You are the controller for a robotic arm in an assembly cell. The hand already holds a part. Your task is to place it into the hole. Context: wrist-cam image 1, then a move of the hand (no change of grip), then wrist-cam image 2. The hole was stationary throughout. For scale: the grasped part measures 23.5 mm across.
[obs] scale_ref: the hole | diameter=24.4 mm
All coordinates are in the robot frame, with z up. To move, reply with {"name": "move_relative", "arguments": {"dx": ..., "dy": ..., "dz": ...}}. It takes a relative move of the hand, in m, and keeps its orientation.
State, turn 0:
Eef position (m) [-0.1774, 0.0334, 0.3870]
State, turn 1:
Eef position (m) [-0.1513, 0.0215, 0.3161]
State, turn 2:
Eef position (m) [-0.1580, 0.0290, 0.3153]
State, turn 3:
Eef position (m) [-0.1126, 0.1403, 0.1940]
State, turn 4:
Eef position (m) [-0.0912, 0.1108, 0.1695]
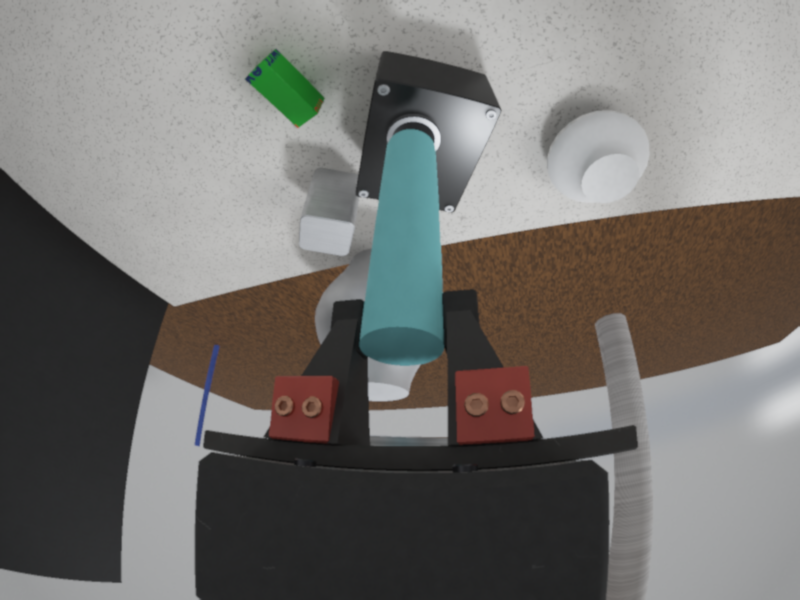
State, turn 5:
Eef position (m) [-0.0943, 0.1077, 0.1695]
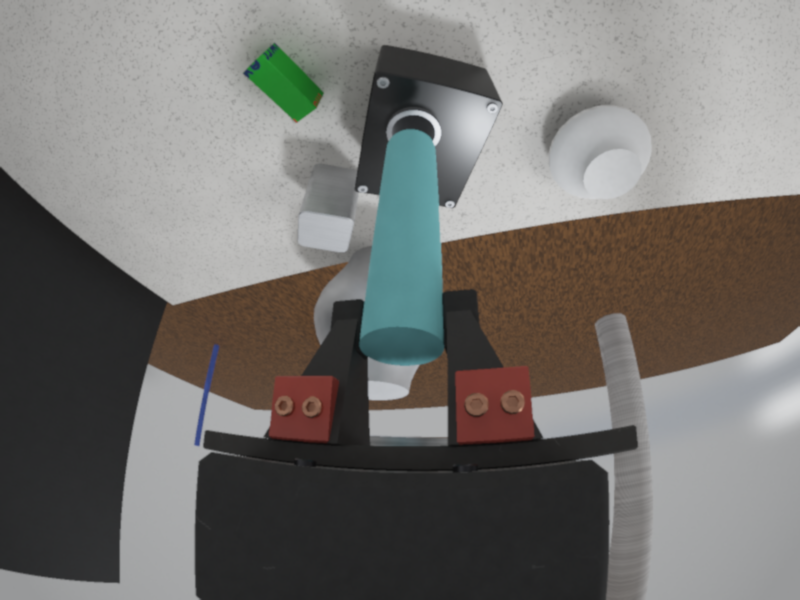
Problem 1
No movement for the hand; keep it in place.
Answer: {"name": "move_relative", "arguments": {"dx": 0.0000, "dy": 0.0000, "dz": 0.0000}}
